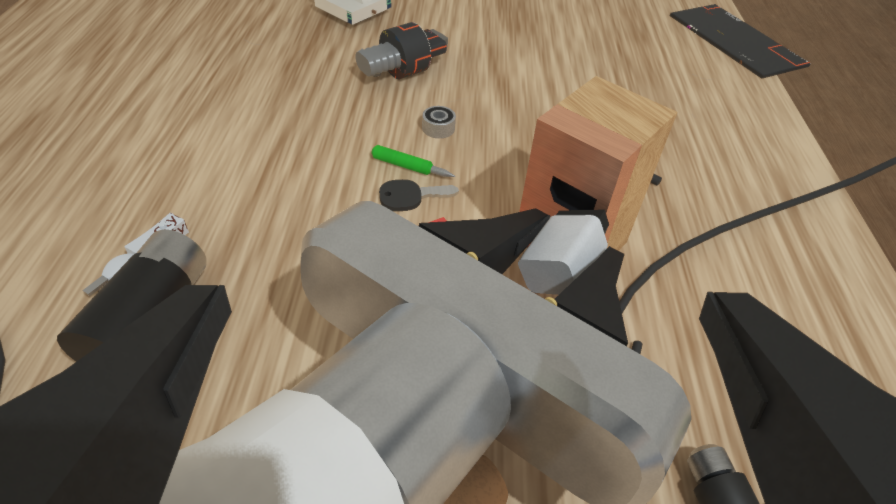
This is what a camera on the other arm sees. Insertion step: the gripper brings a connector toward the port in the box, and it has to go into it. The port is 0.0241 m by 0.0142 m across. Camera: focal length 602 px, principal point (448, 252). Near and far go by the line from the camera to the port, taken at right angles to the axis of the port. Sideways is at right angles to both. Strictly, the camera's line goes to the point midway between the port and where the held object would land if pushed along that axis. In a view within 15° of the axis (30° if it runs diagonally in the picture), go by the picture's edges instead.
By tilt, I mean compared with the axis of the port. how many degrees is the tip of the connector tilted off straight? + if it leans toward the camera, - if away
-3°

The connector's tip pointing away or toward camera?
away

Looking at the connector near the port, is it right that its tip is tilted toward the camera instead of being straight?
No

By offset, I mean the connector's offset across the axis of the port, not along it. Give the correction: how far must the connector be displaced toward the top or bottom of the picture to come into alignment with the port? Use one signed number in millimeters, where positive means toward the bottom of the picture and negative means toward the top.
-12.3 mm

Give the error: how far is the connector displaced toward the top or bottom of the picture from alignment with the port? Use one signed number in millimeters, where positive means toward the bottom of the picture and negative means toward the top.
+12.3 mm

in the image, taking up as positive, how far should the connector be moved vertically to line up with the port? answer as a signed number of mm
+12.3 mm

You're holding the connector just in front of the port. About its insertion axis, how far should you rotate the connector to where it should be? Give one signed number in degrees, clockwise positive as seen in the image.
+30°

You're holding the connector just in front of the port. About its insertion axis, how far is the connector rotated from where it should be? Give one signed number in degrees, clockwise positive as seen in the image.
-30°

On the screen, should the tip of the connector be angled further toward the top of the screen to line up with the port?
No
